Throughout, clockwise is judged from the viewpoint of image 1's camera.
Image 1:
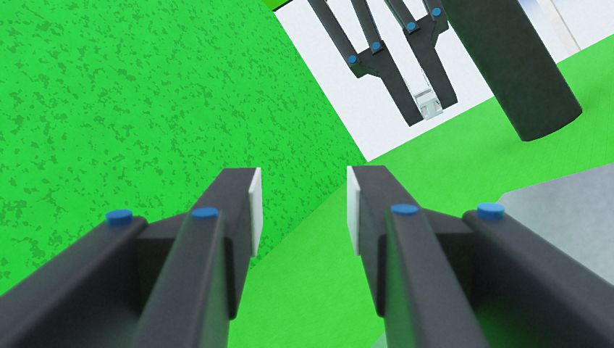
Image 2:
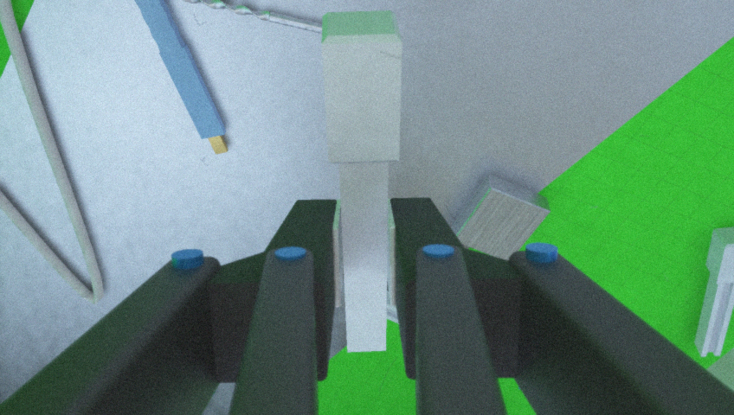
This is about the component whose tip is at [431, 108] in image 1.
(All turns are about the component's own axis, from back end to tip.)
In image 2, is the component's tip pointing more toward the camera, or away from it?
away

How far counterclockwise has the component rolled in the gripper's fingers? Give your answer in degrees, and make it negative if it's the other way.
-2
